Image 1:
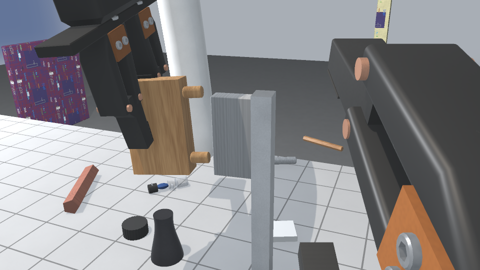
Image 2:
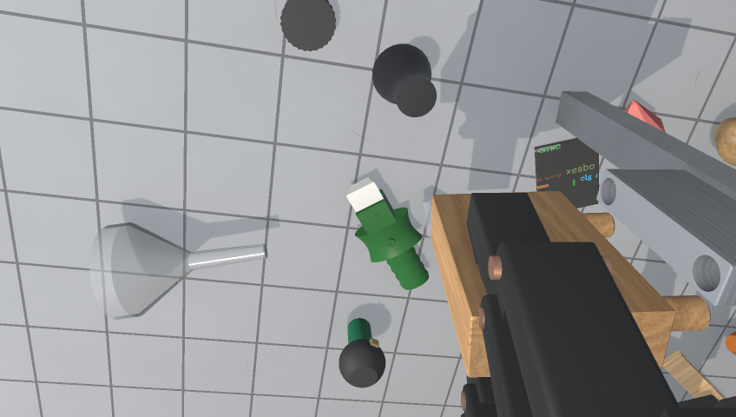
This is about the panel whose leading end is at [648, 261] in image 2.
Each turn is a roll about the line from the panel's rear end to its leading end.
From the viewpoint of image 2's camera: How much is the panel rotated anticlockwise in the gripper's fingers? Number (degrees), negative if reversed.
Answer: 15
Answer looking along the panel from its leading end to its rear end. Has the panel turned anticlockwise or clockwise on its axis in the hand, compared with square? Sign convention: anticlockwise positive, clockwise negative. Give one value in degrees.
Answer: -15
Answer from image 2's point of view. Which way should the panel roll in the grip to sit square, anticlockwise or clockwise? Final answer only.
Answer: Clockwise
